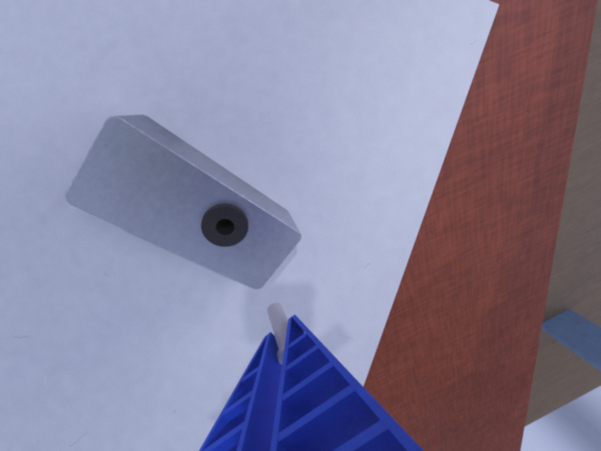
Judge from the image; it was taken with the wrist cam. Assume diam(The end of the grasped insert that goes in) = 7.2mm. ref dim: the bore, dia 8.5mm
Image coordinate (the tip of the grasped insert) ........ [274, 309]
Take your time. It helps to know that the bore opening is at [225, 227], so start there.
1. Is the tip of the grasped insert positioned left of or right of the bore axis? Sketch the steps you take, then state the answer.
Tip at [274, 309], bore at [225, 227]
Gap along the axis ≈ 27.0 mm
Pushed straight in, it lands at [267, 274]
Its miss has a component of 36.7 px right
Scale that way ≈ 2.0 px/mm
Offset = 36.7 / 2.0 = 18.4 mm
So: Right
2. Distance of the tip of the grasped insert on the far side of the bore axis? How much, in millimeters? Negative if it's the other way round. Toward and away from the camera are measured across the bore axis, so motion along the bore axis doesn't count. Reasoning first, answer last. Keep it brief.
Tip at [274, 309], bore at [225, 227]
Gap along the axis ≈ 27.0 mm
Pushed straight in, it lands at [267, 274]
Its miss has a component of 52.0 px away from the camera
Scale that way ≈ 1.7 px/mm
Offset = 52.0 / 1.7 = 30.6 mm
So: 30.6
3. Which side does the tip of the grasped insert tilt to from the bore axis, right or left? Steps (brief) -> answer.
Tip at [274, 309]
10 mm back along its center line: [280, 325]
If it were straight, that would be at [278, 326]
The difference has a component of 2.3 px right
At about 2.43 px/mm, that's 2.3 / 2.43 = 0.9 mm
Its rear end leans asin(0.9 / 10) = 5° that way, so its tip points left
So: Left
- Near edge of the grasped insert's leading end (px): [274, 303]
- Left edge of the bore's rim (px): [215, 228]
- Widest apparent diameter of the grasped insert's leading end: 16 px
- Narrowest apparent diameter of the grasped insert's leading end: 12 px
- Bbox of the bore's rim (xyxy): [215, 218, 234, 235]
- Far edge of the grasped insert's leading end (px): [275, 315]
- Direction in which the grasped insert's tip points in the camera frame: [-0.33, -0.39, 0.86]
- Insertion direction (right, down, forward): [-0.24, -0.41, 0.88]
